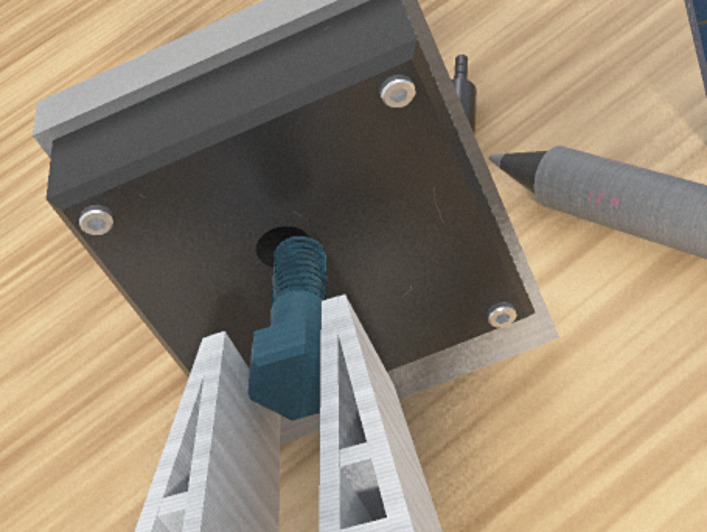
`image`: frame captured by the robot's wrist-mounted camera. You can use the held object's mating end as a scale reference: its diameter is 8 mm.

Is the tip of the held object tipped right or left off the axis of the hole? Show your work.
Tip at [300, 255]
20 mm back along its center line: [298, 354]
If it were straight, that would be at [318, 357]
The difference has a component of 19.0 px left
At about 7.52 px/mm, that's 19.0 / 7.52 = 2.5 mm
Its tail end leans asin(2.5 / 20) = 7° that way, so its tip points right
Final answer: Right
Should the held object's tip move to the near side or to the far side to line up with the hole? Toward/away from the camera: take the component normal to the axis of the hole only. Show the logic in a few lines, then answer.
Tip at [300, 255], hole at [283, 247]
Gap along the axis ≈ 8.5 mm
Pushed straight in, it lands at [293, 218]
Its miss has a component of 27.5 px to the near side
Scale that way ≈ 4.76 px/mm
Offset = 27.5 / 4.76 = 5.8 mm
Final answer: Far side
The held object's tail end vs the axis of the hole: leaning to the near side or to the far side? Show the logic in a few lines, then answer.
Tip at [300, 255]
20 mm back along its center line: [298, 354]
If it were straight, that would be at [318, 357]
The difference has a component of 5.7 px to the near side
At about 5.07 px/mm, that's 5.7 / 5.07 = 1.1 mm
Its tail end leans asin(1.1 / 20) = 3° that way, so its tip points to the far side
Final answer: Near side
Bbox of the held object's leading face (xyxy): [274, 235, 325, 274]
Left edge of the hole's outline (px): [256, 252]
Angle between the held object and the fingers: 0 degrees
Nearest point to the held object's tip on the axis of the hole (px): [290, 285]
